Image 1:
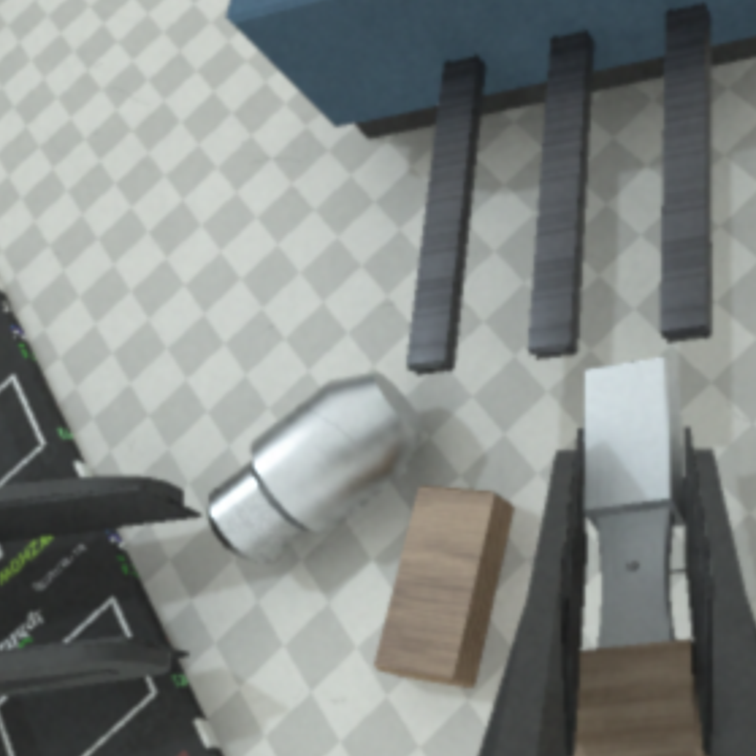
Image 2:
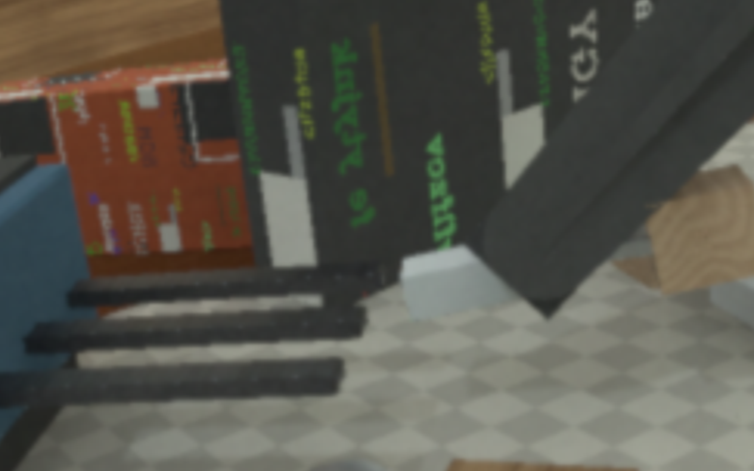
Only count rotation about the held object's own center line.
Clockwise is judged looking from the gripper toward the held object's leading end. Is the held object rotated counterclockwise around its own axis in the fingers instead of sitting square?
yes
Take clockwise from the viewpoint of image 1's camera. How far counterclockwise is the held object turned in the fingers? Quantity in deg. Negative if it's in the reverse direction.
15
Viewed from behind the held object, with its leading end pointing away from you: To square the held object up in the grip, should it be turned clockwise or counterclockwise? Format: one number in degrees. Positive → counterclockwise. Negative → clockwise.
-15
